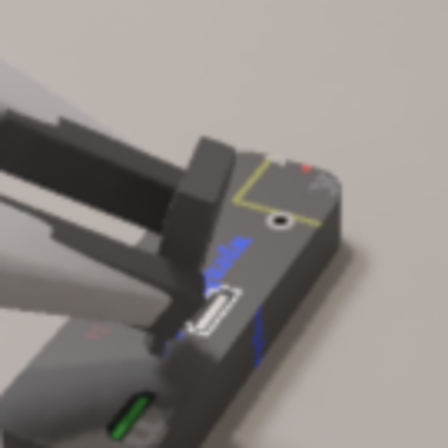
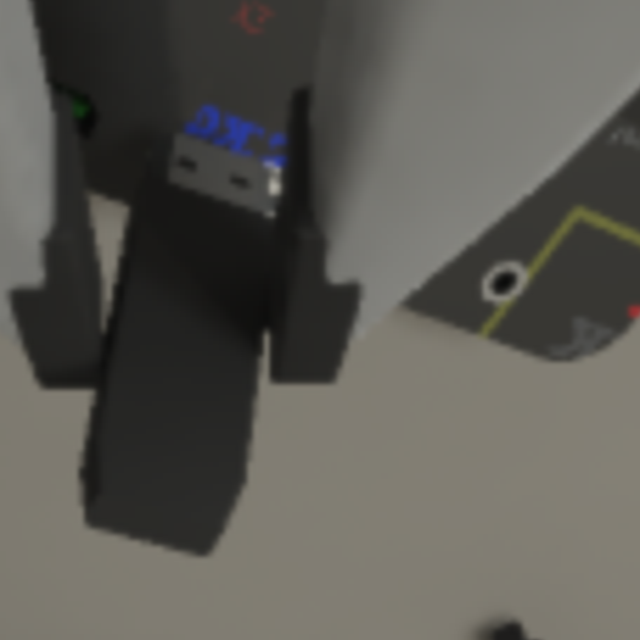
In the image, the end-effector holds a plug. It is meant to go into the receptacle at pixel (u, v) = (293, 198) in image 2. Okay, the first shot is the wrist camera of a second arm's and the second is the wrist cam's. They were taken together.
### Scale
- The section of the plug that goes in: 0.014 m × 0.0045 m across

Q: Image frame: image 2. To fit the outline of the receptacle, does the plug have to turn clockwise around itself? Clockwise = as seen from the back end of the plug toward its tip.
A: yes

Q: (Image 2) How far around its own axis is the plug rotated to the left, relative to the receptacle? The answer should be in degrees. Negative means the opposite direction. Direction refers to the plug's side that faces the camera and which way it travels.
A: 11
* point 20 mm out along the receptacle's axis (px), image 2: (330, 299)

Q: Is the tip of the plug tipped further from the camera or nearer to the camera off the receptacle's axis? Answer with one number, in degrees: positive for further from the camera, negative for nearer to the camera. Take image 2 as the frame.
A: -6

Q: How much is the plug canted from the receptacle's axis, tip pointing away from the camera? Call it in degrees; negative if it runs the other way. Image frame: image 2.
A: -6
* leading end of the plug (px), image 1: (162, 327)
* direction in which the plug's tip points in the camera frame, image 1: [-0.25, 0.57, 0.78]
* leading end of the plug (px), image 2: (212, 159)
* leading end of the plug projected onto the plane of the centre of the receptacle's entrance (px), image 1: (163, 347)
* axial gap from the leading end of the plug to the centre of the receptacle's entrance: 5.2 mm

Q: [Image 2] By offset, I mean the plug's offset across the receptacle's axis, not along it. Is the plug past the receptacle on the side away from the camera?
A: No
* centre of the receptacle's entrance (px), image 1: (211, 309)
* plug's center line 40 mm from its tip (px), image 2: (166, 446)
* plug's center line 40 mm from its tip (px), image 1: (197, 204)

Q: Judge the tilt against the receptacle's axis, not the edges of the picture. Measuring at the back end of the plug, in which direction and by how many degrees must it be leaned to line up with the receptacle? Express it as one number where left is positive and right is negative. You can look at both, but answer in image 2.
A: -20°

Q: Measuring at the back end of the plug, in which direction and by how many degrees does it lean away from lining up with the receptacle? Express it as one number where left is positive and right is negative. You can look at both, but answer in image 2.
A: +20°
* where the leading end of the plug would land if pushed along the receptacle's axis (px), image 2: (204, 133)
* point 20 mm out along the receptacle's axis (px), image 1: (208, 230)

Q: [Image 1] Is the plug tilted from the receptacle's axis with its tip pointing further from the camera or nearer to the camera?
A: further
